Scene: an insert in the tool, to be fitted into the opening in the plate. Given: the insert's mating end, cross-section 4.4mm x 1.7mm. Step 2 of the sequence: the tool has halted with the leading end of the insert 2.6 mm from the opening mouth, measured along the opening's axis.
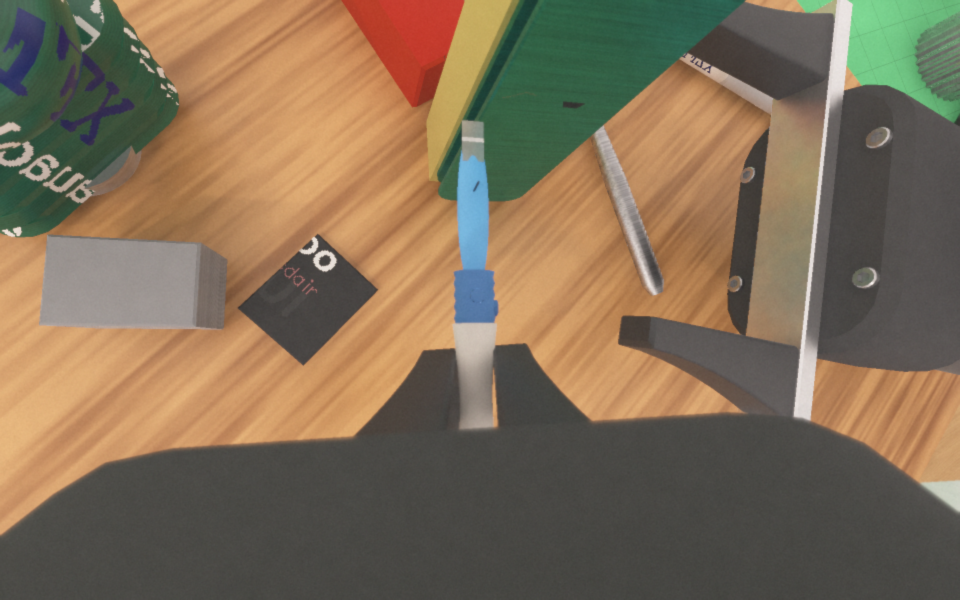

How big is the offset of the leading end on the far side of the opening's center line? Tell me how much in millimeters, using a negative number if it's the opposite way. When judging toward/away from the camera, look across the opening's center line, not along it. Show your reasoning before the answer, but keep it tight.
Leading end at (471, 123), opening at (572, 105)
Gap along the axis ≈ 2.6 mm
Pushed straight in, it lands at (471, 110)
Its miss has a component of 6.4 px nearer to the camera
Scale that way ≈ 2.44 px/mm
Offset = 6.4 / 2.44 = 2.6 mm
So: -2.6
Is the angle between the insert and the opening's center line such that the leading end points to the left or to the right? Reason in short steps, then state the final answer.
Leading end at (471, 123)
50 mm back along its center line: (475, 374)
If it were straight, that would be at (486, 373)
The difference has a component of 9.5 px to the left
At about 5.21 px/mm, that's 9.5 / 5.21 = 1.8 mm
Its rear end leans asin(1.8 / 50) = 2° that way, so its leading end points to the right
So: Right
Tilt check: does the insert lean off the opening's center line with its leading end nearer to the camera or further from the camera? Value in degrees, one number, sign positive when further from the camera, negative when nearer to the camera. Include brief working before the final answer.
If it were straight, the insert would be seen about 64° from end-on
It's seen about 62° from end-on
Its rear end leans 64 - 62 = 2° nearer to the camera, so its leading end points further from the camera
So: 2
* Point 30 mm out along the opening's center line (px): (583, 251)
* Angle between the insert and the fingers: 66°
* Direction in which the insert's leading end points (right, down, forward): [-0.02, -0.99, 0.12]
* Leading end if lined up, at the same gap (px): (573, 117)
